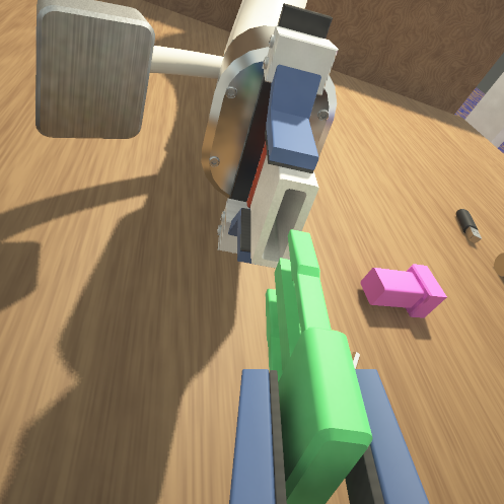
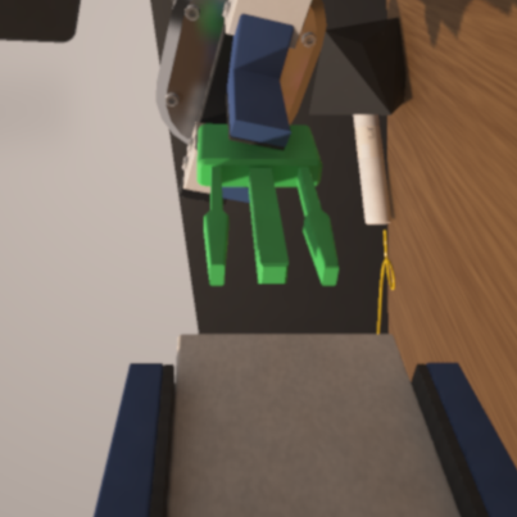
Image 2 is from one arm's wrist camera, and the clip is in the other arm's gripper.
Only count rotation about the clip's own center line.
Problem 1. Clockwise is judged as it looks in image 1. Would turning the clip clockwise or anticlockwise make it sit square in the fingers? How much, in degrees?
13 degrees anticlockwise

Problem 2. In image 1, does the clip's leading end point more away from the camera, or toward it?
away
